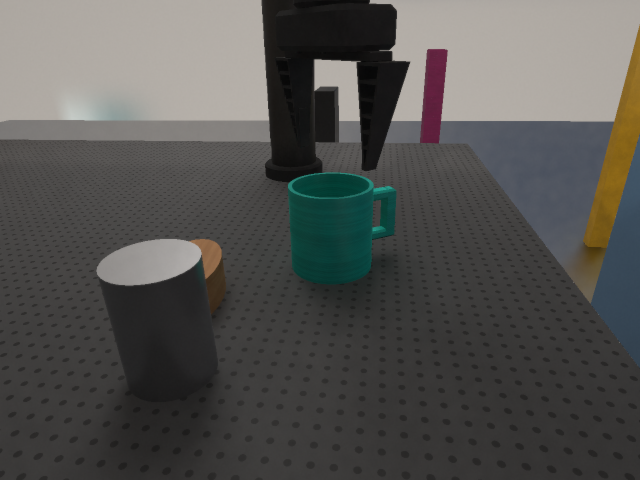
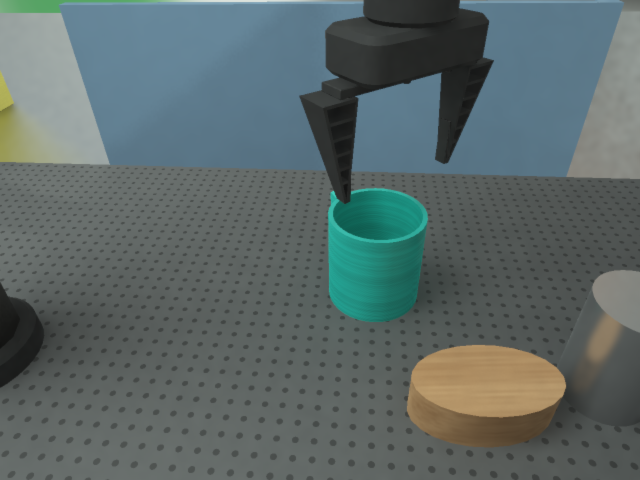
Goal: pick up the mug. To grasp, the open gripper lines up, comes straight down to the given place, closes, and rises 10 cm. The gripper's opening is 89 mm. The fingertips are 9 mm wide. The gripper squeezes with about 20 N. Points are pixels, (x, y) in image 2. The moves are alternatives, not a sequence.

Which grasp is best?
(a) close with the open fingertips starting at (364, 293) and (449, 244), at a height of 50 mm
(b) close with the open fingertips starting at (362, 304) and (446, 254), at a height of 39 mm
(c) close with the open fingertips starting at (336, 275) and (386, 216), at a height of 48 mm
(c)
